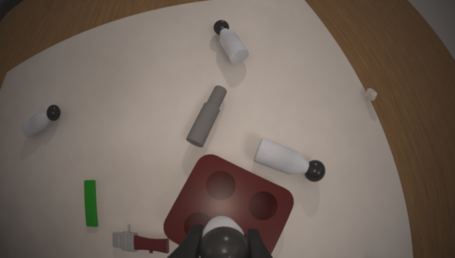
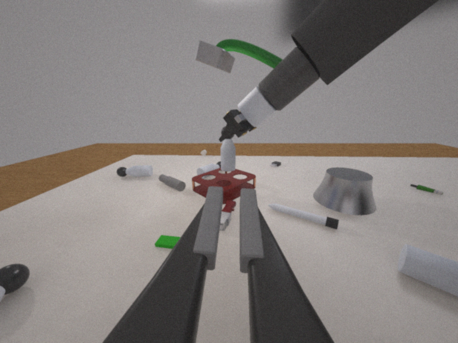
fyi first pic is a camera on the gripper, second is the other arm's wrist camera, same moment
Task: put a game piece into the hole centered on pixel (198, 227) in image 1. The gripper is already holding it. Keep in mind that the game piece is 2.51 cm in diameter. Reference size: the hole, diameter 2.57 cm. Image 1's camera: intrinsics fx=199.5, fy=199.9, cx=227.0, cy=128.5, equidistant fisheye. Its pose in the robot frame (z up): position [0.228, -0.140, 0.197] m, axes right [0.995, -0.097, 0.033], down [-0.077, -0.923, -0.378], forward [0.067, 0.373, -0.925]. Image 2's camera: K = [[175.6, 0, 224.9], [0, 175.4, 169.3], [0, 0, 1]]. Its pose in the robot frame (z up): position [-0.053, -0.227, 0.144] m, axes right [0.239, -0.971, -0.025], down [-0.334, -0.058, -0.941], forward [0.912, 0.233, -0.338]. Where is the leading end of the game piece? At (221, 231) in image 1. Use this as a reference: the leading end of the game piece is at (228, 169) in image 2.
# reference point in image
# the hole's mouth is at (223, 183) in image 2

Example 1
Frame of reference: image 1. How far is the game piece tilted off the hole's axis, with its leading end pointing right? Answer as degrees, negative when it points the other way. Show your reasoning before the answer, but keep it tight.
Leading end at (221, 231)
50 mm back along its center line: (223, 244)
If it were straight, that would be at (222, 243)
The difference has a component of 1.1 px right
At about 1.97 px/mm, that's 1.1 / 1.97 = 0.6 mm
Its rear end leans asin(0.6 / 50) = 1° that way, so its leading end points left
Final answer: -1
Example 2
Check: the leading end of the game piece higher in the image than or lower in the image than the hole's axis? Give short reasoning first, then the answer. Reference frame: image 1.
Leading end at (221, 231), hole at (198, 227)
Gap along the axis ≈ 18.6 mm
Pushed straight in, it lands at (221, 229)
Its miss has a component of 1.7 px down in the image
Scale that way ≈ 1.14 px/mm
Offset = 1.7 / 1.14 = 1.5 mm
Final answer: lower
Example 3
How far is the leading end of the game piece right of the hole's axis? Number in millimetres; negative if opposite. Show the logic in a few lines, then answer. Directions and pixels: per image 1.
Leading end at (221, 231), hole at (198, 227)
Gap along the axis ≈ 18.6 mm
Pushed straight in, it lands at (221, 229)
Its miss has a component of 22.9 px right
Scale that way ≈ 1.19 px/mm
Offset = 22.9 / 1.19 = 19.2 mm
Final answer: 19.2
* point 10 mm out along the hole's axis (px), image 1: (197, 228)
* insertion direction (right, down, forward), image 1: [-0.03, 0.38, 0.93]
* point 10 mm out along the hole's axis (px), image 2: (223, 177)
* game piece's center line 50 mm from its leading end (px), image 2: (227, 140)
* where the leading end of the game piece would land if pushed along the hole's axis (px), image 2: (228, 178)
